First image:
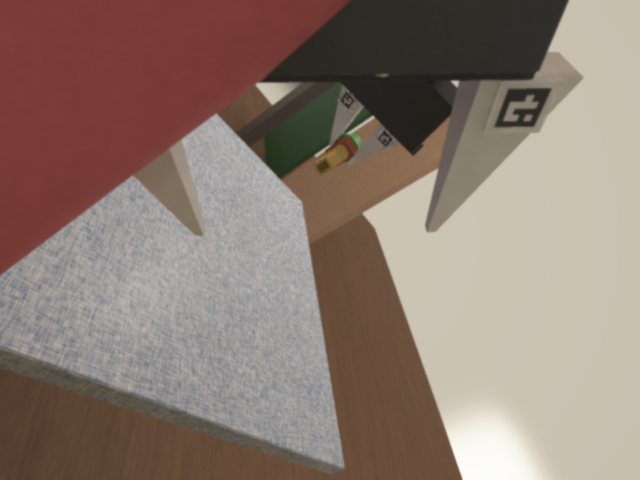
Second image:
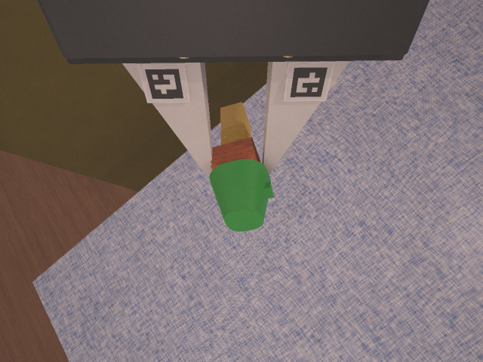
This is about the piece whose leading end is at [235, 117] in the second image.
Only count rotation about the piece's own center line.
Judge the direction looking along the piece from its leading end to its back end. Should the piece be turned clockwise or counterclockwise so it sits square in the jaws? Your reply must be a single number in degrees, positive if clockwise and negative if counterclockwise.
-16
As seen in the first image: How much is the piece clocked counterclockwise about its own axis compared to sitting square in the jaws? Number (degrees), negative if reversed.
-16
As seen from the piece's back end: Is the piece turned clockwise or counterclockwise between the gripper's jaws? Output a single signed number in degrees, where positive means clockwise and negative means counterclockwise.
-16
